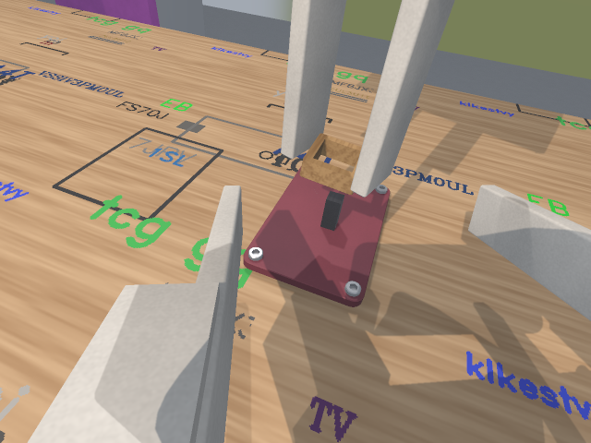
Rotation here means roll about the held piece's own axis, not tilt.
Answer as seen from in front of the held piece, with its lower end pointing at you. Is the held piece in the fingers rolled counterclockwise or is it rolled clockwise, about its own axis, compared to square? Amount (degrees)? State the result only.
clockwise, 17.9°
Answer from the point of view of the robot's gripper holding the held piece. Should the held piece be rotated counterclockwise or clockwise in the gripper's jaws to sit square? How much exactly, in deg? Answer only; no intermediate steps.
clockwise, 17.9°
